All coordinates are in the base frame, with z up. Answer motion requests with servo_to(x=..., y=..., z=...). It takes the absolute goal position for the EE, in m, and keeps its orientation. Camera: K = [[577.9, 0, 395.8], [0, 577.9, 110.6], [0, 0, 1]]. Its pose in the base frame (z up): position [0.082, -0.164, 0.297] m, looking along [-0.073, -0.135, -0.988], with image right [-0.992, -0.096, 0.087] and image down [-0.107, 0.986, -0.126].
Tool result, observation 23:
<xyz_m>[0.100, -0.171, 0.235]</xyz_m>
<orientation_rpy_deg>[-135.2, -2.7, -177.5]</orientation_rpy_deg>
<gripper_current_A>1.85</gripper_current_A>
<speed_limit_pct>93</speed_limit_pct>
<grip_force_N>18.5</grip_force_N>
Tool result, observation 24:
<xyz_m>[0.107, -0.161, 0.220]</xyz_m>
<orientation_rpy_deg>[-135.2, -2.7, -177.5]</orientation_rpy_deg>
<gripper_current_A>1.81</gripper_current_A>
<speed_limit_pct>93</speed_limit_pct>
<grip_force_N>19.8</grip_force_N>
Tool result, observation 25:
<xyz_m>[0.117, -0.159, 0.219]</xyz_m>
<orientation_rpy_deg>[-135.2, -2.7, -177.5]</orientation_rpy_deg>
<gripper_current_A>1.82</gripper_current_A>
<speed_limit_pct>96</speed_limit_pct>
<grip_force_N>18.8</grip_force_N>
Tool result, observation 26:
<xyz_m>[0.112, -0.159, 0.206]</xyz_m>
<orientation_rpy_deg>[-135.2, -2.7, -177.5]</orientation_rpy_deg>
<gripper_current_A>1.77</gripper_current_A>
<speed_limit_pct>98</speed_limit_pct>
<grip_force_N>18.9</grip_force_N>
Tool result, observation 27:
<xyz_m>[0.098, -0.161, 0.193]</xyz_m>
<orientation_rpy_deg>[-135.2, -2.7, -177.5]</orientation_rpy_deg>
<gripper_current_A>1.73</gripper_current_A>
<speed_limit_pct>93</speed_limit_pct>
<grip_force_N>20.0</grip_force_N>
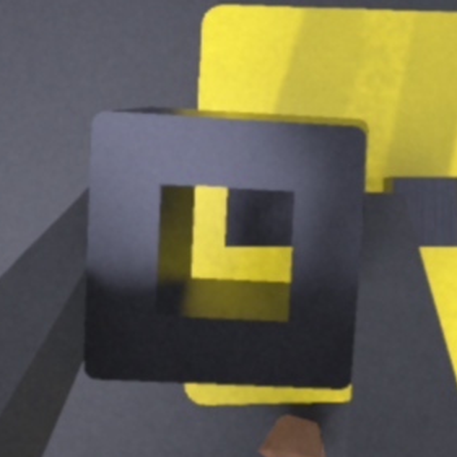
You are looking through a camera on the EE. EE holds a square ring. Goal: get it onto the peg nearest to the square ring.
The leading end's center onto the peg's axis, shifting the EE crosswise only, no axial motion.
servo_to(x=0.103, y=-0.161, z=0.193)

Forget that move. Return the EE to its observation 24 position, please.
servo_to(x=0.107, y=-0.161, z=0.220)

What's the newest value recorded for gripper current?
1.73 A

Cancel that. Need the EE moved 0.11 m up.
servo_to(x=0.098, y=-0.161, z=0.303)
